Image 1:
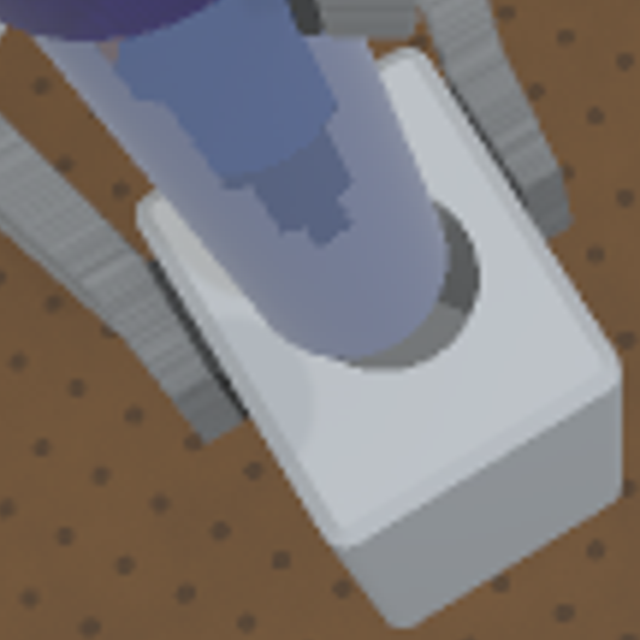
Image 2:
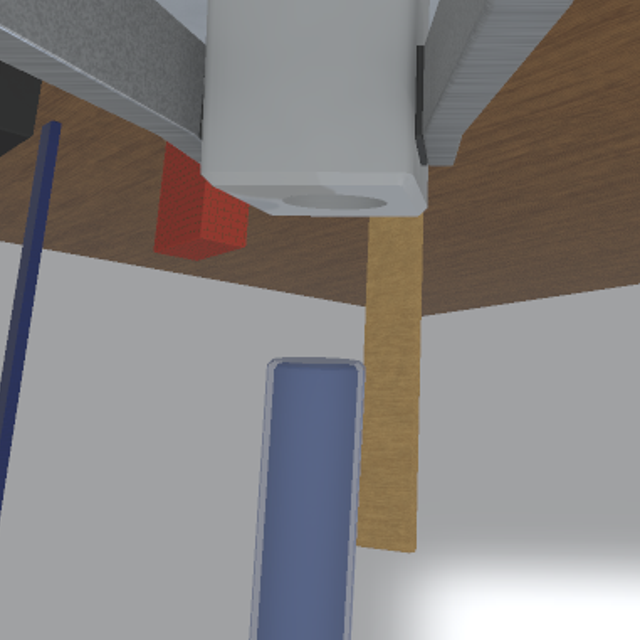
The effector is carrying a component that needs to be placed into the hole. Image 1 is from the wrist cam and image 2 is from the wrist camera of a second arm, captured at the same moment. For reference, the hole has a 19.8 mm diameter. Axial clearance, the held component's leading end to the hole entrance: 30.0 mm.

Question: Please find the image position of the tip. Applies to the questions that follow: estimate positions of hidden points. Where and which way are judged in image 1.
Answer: (347, 261)
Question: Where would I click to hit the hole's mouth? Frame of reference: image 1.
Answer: (384, 278)
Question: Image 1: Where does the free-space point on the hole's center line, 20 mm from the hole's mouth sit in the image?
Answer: (367, 230)
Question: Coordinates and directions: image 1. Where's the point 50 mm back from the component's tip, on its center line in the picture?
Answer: (265, 122)
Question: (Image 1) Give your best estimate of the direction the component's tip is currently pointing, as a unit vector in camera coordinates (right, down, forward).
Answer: [0.01, 0.21, 0.98]
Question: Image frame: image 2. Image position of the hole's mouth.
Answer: (335, 202)
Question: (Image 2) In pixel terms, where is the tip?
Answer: (317, 360)
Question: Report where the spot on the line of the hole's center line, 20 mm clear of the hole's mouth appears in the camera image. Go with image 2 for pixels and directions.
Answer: (332, 307)
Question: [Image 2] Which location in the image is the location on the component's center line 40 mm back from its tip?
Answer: (304, 575)
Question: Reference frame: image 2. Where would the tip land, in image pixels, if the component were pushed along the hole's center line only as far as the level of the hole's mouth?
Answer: (320, 205)
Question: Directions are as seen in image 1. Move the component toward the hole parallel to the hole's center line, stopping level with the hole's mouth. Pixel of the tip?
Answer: (375, 331)
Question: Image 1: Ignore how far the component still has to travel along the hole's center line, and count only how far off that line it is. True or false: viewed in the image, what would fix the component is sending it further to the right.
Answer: True
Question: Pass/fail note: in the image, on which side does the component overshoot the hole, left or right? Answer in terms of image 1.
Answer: Left
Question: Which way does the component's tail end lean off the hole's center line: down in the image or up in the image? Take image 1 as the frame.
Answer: down
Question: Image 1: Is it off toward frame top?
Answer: No
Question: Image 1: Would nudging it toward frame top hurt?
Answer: No
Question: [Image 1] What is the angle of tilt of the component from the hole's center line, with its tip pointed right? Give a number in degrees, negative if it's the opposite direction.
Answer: 1
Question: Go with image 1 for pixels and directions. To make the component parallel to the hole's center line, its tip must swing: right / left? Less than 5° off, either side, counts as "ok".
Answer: ok
